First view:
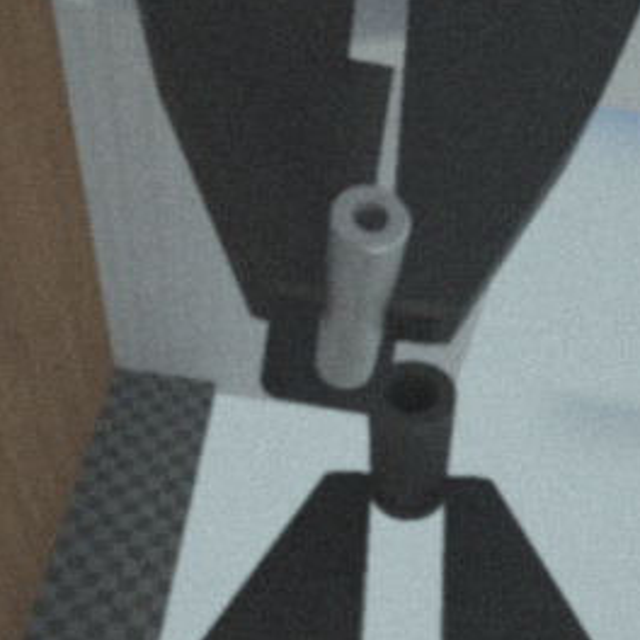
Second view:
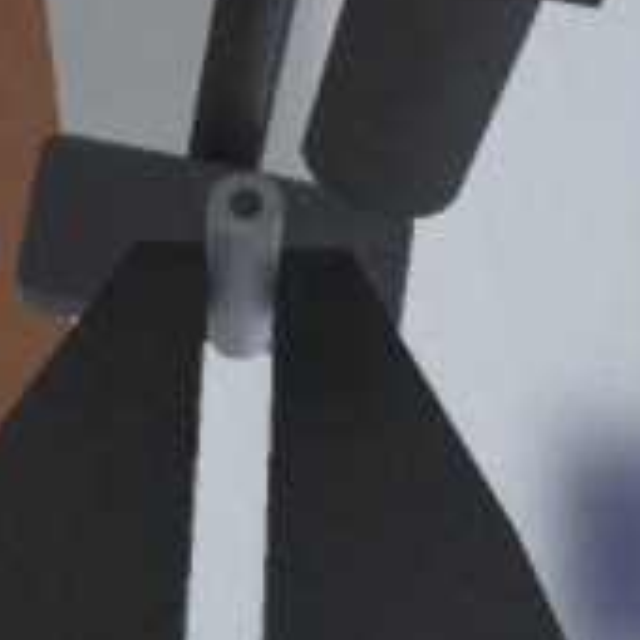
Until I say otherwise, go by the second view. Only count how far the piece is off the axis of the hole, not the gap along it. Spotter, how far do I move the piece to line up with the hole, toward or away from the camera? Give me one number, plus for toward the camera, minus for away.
+6 mm
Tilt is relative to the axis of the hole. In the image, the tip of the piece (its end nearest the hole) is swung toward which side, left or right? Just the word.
left
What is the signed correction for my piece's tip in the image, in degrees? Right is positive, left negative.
5°
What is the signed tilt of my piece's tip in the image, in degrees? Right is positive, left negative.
-5°
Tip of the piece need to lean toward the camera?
No
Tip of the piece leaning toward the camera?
Yes
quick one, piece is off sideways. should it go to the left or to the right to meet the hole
to the right
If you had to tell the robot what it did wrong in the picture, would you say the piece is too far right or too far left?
I'd say it's too far left.
